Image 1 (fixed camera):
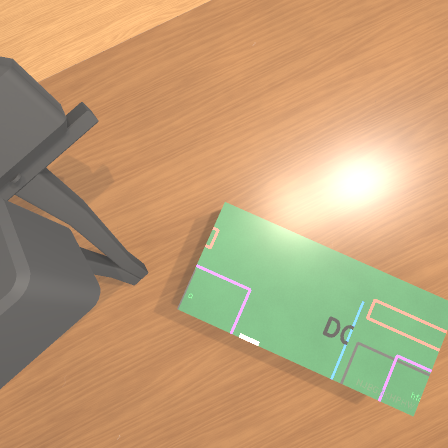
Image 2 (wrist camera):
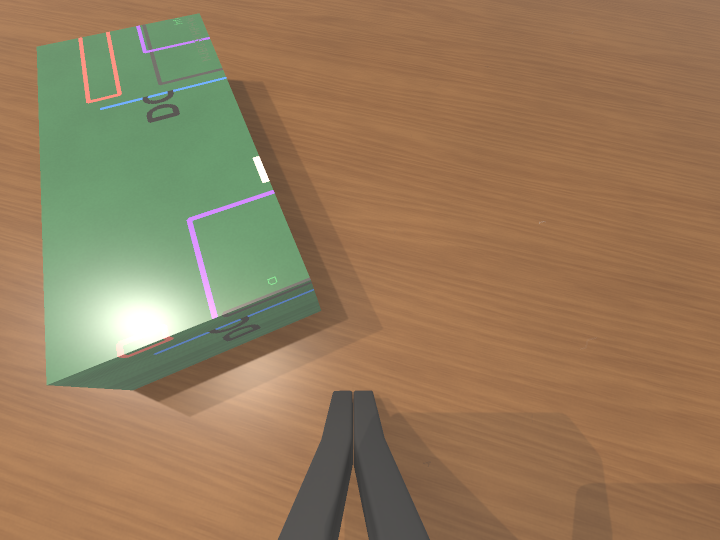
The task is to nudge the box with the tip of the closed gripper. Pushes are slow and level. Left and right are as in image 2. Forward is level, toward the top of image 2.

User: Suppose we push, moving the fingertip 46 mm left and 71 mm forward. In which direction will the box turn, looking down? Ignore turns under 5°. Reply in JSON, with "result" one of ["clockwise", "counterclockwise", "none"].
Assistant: {"result": "counterclockwise"}

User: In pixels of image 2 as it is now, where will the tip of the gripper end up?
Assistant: [251, 228]

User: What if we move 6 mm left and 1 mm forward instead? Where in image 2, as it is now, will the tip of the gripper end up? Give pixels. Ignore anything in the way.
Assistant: [334, 402]

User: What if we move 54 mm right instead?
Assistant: [505, 404]

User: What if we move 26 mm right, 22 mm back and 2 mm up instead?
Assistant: [436, 483]
